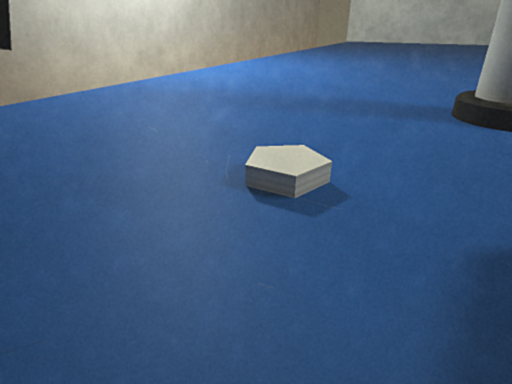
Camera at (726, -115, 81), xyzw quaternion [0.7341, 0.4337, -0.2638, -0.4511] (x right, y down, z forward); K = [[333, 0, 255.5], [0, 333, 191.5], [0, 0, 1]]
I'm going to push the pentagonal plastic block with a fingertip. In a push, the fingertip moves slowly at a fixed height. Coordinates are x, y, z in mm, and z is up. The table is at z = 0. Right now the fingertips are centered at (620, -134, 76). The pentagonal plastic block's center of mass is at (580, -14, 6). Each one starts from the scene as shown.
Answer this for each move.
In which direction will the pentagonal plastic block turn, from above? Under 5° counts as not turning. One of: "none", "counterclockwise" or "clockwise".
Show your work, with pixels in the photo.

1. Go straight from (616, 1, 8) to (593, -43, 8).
Center of mass: (286, 167)
Path: (350, 183) to (252, 184)
Looking along the push, its line passes 25 mm left of the center of mass.
Pushing on the left turns it clockwise.
Answer: clockwise

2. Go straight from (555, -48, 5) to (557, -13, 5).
Center of mass: (286, 167)
Path: (215, 165) to (268, 157)
Looking along the push, its line passes 22 mm left of the center of mass.
Pushing on the left turns it clockwise.
Answer: clockwise

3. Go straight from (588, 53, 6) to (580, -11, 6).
Center of mass: (286, 167)
Path: (380, 153) to (291, 167)
The line of the push goes through the center of mass.
That leaves almost no lever to turn it.
Answer: none

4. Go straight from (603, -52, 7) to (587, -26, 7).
Center of mass: (286, 167)
Path: (246, 198) to (275, 175)
The line of the push goes through the center of mass.
That leaves almost no lever to turn it.
Answer: none

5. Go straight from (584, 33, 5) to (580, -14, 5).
Center of mass: (286, 167)
Path: (351, 158) to (286, 170)
The line of the push goes through the center of mass.
That leaves almost no lever to turn it.
Answer: none

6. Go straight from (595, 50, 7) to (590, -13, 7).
Center of mass: (286, 167)
Path: (385, 155) to (298, 172)
Looking along the push, its line passes 10 mm left of the center of mass.
Pushing on the left turns it clockwise.
Answer: clockwise

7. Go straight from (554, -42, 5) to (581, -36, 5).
Center of mass: (286, 167)
Path: (223, 163) to (254, 178)
Looking along the push, its line passes 21 mm right of the center of mass.
Pushing on the right turns it counterclockwise.
Answer: counterclockwise

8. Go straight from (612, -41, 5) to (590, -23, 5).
Center of mass: (286, 167)
Path: (276, 205) to (283, 179)
The line of the push goes through the center of mass.
That leaves almost no lever to turn it.
Answer: none
